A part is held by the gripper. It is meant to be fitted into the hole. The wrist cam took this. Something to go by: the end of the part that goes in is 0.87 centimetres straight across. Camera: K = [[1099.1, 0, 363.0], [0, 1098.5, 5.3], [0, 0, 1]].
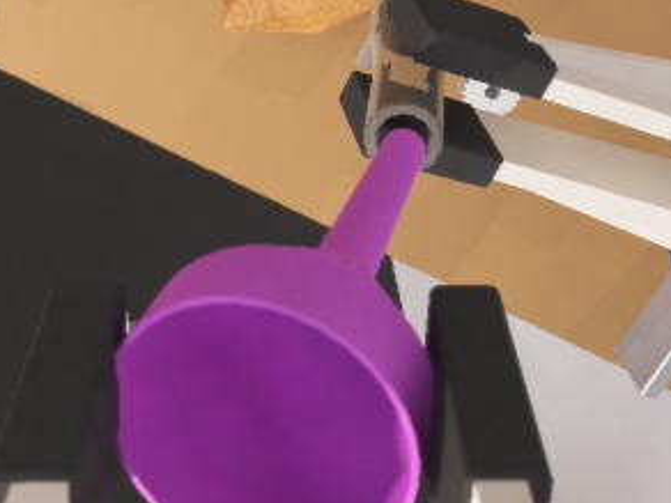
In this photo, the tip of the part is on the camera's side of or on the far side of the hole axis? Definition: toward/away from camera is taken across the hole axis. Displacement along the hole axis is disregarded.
camera's side

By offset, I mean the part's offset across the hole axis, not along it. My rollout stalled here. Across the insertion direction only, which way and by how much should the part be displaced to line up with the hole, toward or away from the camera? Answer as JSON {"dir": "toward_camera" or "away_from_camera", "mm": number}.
{"dir": "away_from_camera", "mm": 4.8}

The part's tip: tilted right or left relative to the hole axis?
right

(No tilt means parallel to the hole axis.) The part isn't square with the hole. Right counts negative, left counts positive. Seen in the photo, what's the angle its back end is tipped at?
11°
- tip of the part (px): (404, 147)
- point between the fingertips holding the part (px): (277, 358)
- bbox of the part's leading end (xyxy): [384, 128, 425, 166]
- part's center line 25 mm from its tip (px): (365, 224)
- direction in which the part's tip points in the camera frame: [0.26, -0.32, 0.91]
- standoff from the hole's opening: 1.22 cm
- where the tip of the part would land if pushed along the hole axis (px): (407, 115)
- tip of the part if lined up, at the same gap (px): (401, 173)
